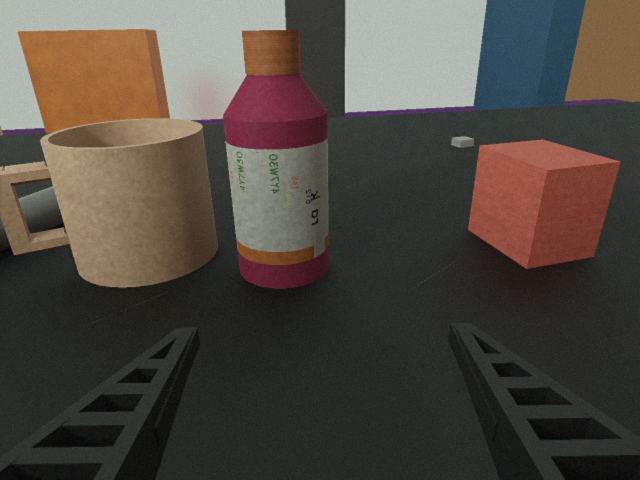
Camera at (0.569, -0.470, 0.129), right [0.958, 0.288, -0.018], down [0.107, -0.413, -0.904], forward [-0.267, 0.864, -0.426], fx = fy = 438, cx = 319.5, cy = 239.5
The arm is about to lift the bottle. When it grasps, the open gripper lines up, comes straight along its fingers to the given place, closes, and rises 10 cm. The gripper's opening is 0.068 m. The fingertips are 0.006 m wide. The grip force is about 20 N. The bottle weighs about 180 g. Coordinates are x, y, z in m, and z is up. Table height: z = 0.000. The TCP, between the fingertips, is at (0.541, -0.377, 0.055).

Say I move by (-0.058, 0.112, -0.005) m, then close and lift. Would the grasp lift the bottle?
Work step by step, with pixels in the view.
Open fingertips: (214, 199) and (341, 196)
Their height above the table: 0.050 m
Way in: clear.
The fingers overlap it by 0.011 m from their tips.
They meet a corner or a slope.
That's too steep for friction to hold.
Answer: No
